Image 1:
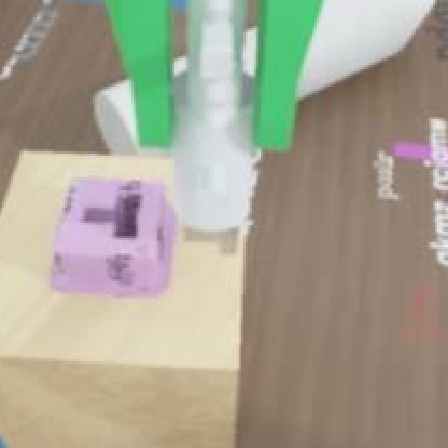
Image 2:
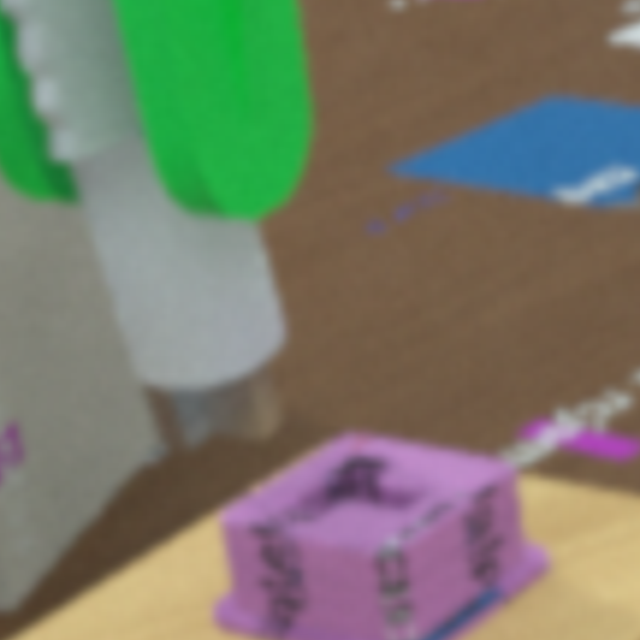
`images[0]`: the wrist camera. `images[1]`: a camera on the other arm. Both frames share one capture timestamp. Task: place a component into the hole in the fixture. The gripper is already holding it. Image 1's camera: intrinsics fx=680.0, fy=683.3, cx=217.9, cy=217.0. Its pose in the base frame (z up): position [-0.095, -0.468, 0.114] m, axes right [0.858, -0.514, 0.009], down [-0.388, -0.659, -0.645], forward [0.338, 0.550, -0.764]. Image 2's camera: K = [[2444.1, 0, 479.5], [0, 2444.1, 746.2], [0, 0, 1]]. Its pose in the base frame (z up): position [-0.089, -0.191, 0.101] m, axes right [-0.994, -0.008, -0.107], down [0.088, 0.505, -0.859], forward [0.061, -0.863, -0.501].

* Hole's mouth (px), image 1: [111, 214]
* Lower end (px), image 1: [210, 237]
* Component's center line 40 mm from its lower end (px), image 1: [215, 36]
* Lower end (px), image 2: [232, 426]
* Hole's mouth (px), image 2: [368, 489]
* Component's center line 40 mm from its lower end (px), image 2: [109, 8]
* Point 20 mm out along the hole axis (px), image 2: [336, 268]
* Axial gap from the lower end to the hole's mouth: 0.9 mm
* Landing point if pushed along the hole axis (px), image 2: [234, 435]
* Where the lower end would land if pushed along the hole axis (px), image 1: [210, 240]

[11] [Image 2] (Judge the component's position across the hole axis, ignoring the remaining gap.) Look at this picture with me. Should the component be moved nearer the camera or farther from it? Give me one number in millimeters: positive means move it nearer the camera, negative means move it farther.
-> +16.6 mm

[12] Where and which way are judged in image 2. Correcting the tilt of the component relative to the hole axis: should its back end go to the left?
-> No

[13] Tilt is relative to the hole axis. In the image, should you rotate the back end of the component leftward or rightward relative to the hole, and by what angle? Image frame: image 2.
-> Rightward, 5.9°

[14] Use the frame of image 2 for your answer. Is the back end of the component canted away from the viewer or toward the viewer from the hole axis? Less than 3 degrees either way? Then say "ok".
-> Toward

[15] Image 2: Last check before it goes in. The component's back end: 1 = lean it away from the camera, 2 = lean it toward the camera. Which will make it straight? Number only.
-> 1
